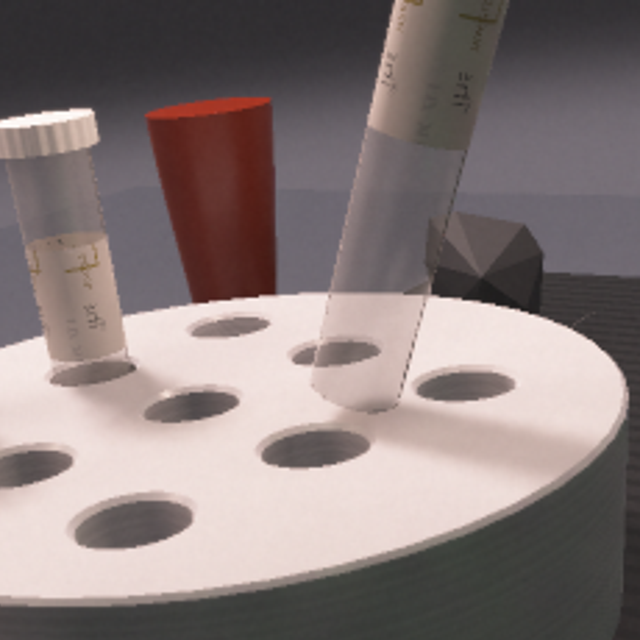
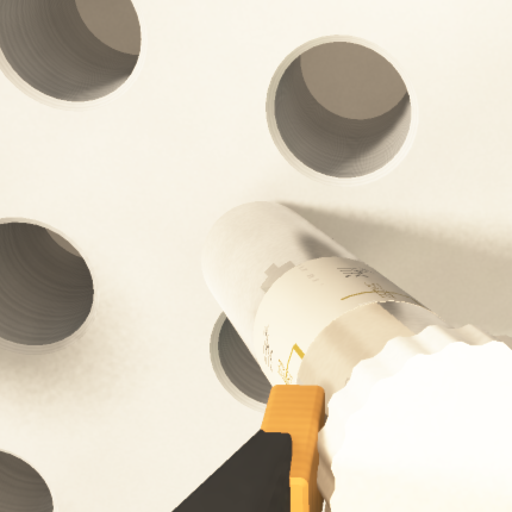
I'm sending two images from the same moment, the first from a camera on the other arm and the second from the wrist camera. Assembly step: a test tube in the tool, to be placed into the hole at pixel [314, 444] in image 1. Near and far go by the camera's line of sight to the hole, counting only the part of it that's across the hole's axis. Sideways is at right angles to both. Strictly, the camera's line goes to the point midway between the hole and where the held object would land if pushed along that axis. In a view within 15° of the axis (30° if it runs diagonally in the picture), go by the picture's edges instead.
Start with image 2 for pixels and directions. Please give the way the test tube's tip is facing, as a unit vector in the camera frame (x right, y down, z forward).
[-0.36, -0.27, 0.89]
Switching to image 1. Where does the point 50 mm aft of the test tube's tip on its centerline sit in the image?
x=405, y=185
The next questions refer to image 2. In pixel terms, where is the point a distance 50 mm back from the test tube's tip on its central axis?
x=315, y=316
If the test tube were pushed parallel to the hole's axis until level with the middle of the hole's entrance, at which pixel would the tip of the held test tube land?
x=263, y=251
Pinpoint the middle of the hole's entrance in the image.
x=281, y=352
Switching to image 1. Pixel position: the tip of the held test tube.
x=353, y=394
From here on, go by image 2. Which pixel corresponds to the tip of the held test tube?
x=260, y=259
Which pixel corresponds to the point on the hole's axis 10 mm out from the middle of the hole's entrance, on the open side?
x=275, y=372
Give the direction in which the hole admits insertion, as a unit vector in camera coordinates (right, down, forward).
[-0.07, -0.41, 0.91]
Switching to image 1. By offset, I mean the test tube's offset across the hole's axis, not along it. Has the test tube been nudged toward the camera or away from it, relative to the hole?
Away from it
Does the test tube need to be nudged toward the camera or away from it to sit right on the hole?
Toward it
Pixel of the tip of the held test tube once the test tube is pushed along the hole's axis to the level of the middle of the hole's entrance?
x=355, y=411
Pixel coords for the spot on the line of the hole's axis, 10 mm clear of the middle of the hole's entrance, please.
x=310, y=403
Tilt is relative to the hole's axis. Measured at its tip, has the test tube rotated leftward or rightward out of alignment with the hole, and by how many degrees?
Leftward, 18.2°
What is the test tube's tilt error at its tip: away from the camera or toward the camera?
The tip is off by 3.6° away from the camera.
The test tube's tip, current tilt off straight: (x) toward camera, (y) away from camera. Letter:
y
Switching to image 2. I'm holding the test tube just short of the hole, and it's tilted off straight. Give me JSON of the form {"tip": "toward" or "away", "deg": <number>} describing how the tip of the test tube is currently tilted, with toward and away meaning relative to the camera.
{"tip": "away", "deg": 13.1}
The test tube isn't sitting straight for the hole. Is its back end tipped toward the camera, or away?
Toward
